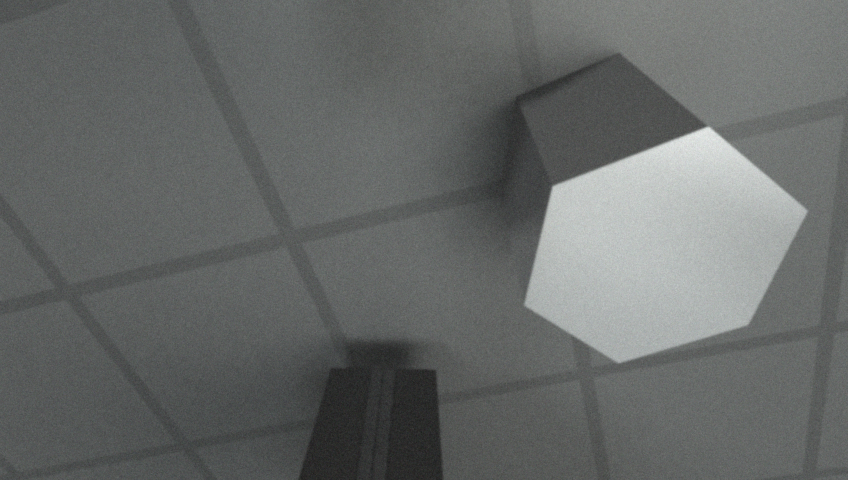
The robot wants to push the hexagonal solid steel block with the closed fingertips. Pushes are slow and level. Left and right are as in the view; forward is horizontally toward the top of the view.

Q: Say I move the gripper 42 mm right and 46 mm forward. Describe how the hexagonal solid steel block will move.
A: It slides, and turns counterclockwise by about 40° (seen from above).

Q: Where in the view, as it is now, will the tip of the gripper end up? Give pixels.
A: (614, 223)

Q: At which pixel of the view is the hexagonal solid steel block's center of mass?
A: (618, 197)

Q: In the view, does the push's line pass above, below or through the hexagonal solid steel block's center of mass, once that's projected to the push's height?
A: Below it

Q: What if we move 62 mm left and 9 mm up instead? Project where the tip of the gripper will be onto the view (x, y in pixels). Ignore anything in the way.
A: (85, 432)
